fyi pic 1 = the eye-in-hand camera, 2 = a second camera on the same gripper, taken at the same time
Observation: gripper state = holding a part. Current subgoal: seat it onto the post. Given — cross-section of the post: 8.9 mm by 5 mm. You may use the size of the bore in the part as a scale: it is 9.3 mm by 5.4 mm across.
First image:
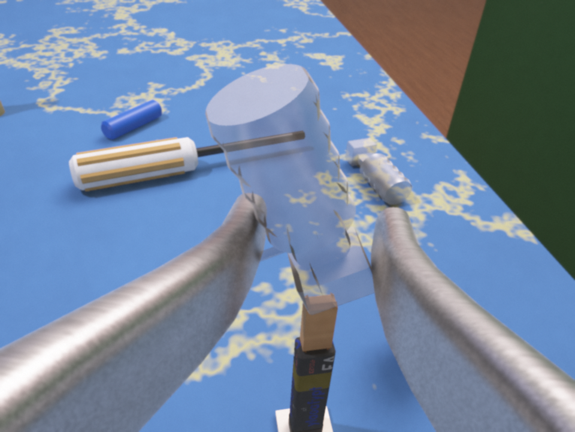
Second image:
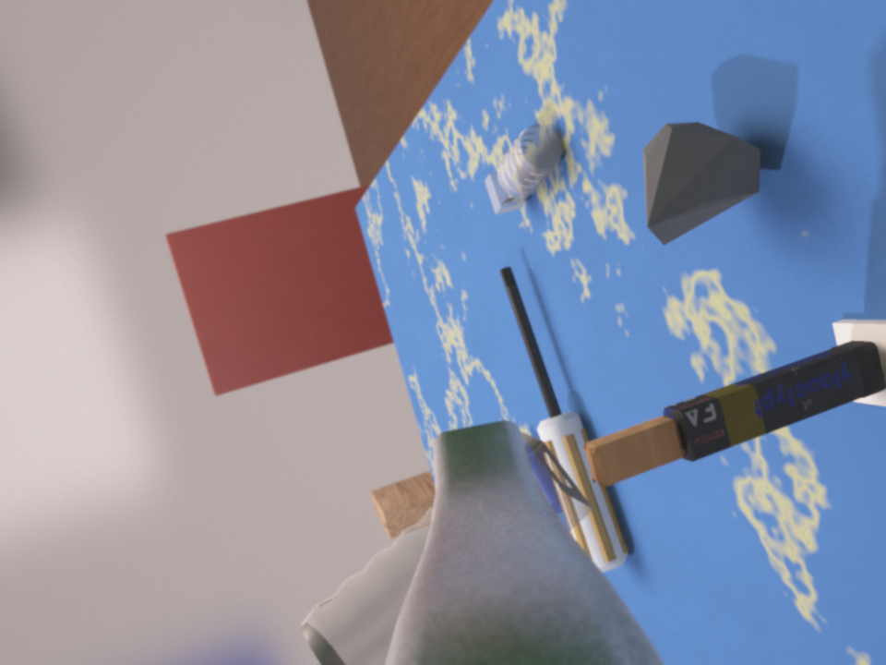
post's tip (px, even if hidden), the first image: (320, 299)
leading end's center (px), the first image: (337, 282)
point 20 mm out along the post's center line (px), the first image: (327, 246)
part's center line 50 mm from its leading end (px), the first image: (270, 127)
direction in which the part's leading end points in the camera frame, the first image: [0.32, 0.68, 0.66]
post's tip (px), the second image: (591, 466)
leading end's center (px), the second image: (554, 468)
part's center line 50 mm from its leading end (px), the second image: (364, 636)
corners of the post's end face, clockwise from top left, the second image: (581, 445), (591, 449), (601, 487), (591, 482)
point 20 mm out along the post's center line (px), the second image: (506, 497)
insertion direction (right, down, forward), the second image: [0.93, -0.28, 0.22]
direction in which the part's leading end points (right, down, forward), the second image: [0.77, -0.61, 0.20]
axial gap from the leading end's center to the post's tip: 9 mm
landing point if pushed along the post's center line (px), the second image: (592, 454)
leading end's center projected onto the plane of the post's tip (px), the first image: (333, 304)
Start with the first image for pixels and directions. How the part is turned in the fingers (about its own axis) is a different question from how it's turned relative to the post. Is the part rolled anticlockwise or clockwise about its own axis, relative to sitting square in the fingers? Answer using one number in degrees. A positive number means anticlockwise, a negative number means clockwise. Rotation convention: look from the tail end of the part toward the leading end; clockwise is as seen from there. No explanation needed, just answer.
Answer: 18
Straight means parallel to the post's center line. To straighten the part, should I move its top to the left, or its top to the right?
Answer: Top to the right
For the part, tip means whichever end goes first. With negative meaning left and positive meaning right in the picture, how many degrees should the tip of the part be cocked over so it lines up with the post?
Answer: -19°
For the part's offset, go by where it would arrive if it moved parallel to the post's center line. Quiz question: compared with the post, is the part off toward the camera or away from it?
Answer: Toward it
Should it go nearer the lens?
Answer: No
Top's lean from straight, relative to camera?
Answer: 9° toward the camera.
